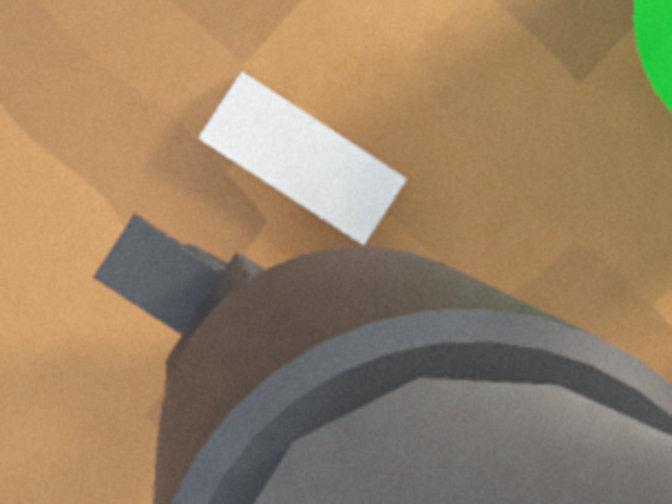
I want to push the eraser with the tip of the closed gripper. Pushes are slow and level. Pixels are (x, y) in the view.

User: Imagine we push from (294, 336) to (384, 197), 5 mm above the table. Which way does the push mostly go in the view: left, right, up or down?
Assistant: up

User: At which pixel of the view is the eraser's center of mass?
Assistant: (300, 158)

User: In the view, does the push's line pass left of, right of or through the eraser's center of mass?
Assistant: Right of it

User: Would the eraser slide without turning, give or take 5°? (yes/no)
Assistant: no
